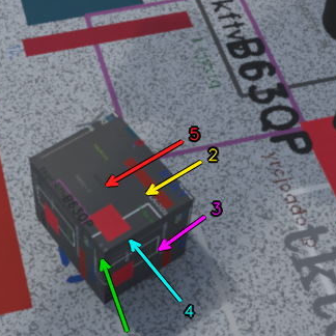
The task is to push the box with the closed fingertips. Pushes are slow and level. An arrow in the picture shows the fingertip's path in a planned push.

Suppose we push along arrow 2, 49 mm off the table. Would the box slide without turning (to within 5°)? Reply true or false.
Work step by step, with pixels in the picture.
The push goes from (200, 162) to (147, 193).
In the picture, it goes mostly left.
The center of mass is at (109, 207). Projected to the push's height, it's at (110, 187).
The push's line passes below the center of mass.
Pushing left, below the center of mass, turns it clockwise.
Answer: false
